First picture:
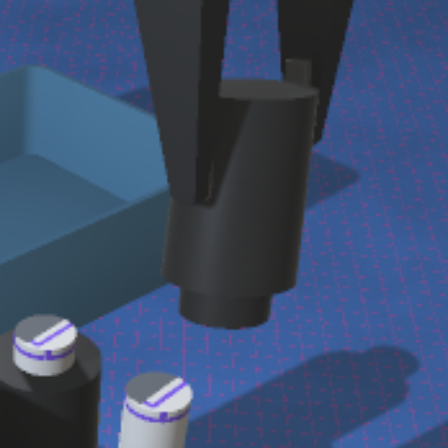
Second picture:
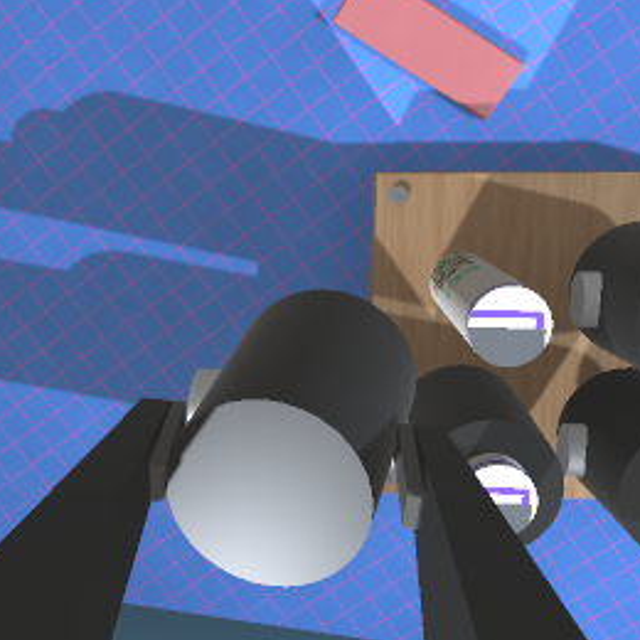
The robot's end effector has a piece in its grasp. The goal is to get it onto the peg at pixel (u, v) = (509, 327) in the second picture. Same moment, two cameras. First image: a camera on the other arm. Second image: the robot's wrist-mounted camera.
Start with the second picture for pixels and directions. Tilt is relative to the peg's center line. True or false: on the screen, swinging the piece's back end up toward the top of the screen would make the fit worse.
False

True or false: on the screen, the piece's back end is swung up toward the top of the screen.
False

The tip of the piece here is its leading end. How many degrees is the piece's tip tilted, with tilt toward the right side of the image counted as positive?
11°

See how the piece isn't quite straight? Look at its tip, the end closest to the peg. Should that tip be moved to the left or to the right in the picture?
Left

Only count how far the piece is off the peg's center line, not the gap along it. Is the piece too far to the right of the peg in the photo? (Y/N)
N

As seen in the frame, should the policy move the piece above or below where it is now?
Above
